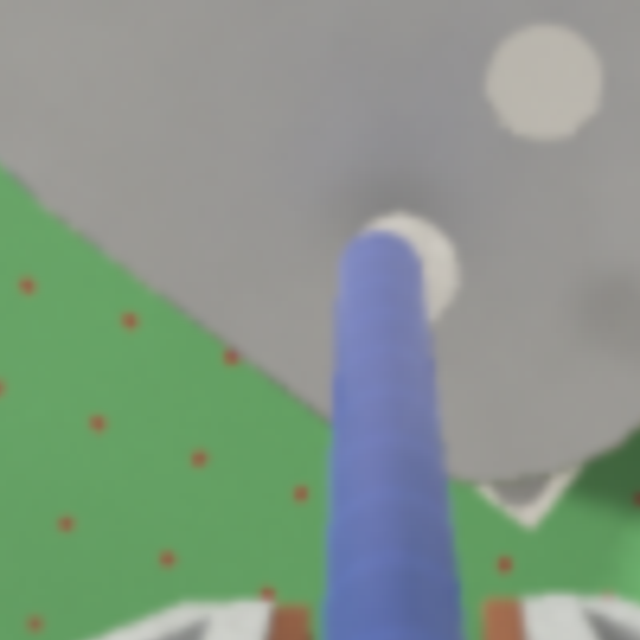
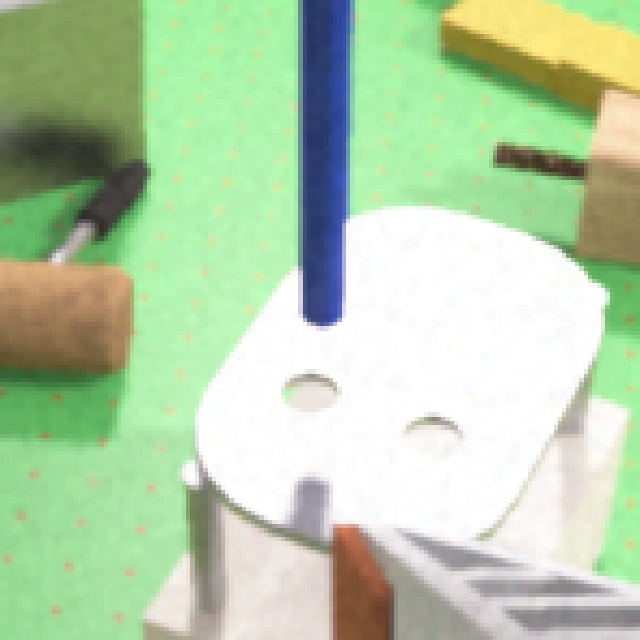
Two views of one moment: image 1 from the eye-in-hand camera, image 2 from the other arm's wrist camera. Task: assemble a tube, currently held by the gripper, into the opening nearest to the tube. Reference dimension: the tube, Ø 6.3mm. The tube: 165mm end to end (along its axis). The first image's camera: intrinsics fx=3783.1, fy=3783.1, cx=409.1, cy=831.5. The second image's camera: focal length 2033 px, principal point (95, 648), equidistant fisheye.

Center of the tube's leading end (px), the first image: (381, 272)
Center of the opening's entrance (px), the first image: (400, 272)
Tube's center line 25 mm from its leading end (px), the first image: (382, 323)
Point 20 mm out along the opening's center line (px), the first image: (393, 310)
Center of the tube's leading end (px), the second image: (322, 313)
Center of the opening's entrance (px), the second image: (310, 393)
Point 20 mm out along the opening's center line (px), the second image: (310, 286)
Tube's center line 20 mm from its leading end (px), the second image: (324, 202)
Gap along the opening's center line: 14 mm
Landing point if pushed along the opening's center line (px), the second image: (322, 385)
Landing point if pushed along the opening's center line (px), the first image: (386, 248)
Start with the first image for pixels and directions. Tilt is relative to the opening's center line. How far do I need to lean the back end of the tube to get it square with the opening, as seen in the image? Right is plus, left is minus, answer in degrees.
-2°
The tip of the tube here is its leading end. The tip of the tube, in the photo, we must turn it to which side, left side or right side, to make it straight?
right
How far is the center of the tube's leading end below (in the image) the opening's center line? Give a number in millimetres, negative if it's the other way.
-2
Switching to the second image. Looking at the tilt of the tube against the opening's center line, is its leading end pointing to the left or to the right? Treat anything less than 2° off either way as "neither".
neither
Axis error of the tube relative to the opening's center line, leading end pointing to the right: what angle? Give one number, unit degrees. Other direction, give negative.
-1
